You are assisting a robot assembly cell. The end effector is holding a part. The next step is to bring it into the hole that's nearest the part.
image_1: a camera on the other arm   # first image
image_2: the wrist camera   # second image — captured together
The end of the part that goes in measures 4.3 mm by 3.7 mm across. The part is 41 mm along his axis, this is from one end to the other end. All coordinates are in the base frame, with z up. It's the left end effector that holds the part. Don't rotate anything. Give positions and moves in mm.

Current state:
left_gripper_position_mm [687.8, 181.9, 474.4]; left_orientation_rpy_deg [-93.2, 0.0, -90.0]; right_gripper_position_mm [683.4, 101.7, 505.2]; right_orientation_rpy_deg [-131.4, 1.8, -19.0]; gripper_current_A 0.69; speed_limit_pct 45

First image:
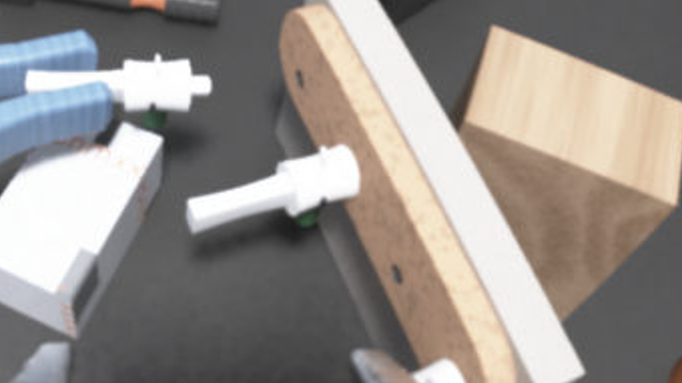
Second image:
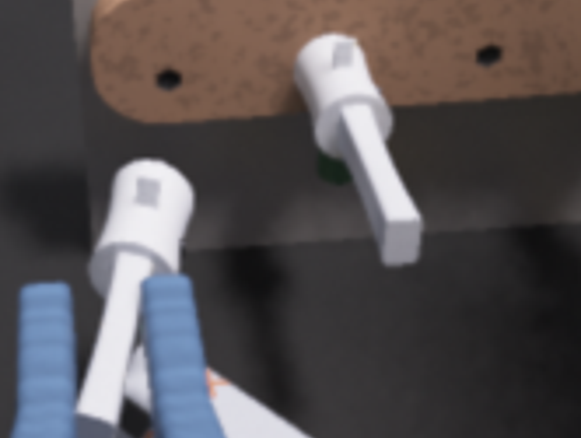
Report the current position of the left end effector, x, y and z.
[687.8, 181.9, 474.4]
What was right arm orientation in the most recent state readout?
[-131.4, 1.8, -19.0]
